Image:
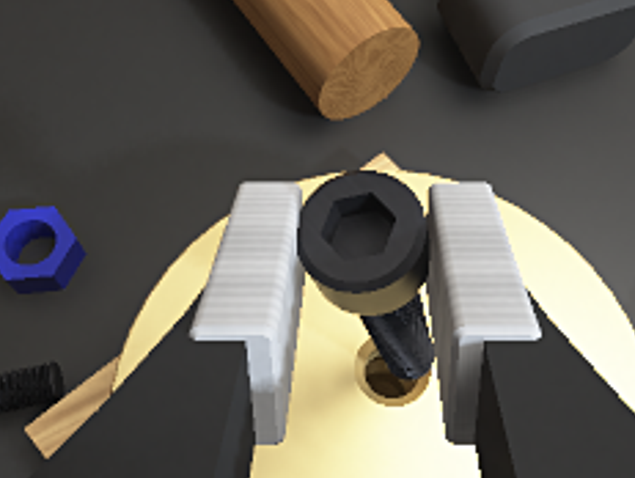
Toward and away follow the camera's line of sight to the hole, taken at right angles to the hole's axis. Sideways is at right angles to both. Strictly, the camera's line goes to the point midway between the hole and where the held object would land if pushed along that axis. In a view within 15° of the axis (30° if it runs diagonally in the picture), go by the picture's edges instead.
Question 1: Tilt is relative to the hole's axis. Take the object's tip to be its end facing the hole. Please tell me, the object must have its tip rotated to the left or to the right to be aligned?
To the left.

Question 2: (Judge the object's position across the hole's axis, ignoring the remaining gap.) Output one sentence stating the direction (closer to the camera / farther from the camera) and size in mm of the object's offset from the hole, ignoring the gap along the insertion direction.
The object is 2 mm farther from the camera.

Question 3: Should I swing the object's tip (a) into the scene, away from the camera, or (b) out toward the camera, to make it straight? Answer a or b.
b

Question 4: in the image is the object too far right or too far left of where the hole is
too far right
